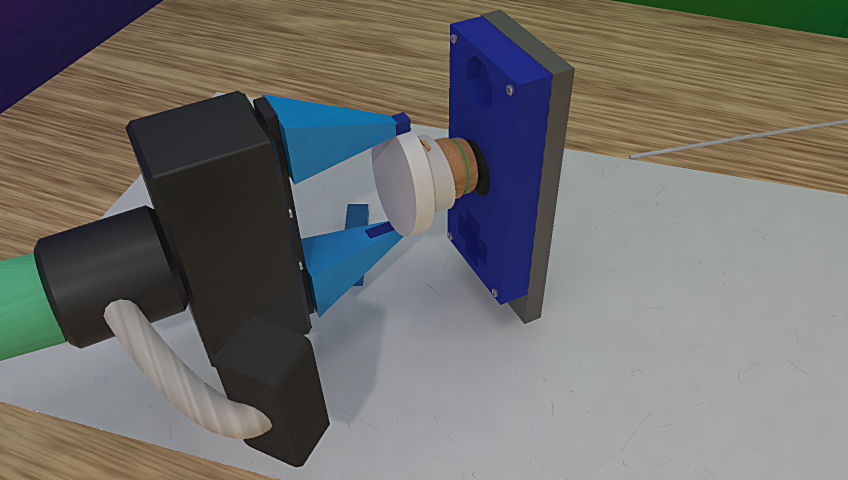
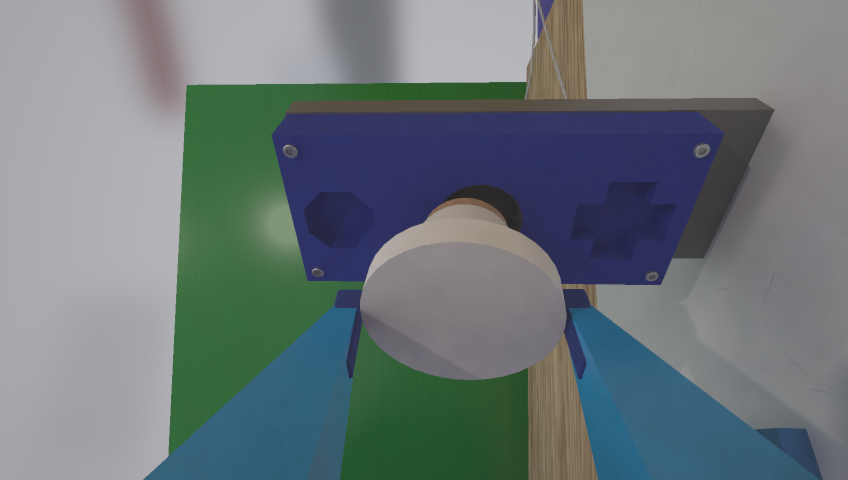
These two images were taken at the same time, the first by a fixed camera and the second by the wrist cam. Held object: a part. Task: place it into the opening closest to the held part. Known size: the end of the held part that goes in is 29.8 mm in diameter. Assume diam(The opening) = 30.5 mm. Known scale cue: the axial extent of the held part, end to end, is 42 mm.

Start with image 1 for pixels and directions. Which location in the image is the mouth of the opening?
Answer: (475, 167)

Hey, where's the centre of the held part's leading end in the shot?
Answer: (465, 164)

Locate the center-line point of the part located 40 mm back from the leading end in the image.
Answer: (395, 180)

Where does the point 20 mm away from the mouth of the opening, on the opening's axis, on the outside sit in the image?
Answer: (442, 178)

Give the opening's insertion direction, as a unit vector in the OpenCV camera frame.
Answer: [0.89, -0.31, 0.32]

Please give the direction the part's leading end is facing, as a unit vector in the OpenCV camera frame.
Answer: [0.91, -0.24, 0.35]

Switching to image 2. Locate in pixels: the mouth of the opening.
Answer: (478, 222)

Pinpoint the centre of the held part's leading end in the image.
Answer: (465, 231)

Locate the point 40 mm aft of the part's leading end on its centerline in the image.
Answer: (460, 316)

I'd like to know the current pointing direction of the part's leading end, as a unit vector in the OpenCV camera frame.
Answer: [0.11, -0.63, 0.77]

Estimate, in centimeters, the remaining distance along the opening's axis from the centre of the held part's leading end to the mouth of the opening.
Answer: 0.7 cm

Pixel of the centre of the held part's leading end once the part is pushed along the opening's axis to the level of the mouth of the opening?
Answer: (465, 220)

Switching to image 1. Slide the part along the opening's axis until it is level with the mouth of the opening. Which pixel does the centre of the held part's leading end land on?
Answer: (476, 161)

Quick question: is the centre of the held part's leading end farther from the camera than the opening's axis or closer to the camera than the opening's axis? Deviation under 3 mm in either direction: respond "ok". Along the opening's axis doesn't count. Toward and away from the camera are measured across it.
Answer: Closer

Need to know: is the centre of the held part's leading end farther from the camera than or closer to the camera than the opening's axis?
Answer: Closer

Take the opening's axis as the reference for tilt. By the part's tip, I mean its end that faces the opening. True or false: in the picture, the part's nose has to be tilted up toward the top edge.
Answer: True

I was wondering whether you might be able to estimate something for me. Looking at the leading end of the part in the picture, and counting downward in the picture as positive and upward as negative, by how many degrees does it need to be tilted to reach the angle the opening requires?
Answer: -4°

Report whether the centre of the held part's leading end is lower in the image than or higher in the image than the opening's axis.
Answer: Higher

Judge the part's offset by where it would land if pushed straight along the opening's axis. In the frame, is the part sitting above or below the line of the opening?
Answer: Above

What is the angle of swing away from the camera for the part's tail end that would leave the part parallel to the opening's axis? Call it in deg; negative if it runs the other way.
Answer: 1

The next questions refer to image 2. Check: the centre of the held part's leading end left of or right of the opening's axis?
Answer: Left

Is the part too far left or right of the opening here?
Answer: left
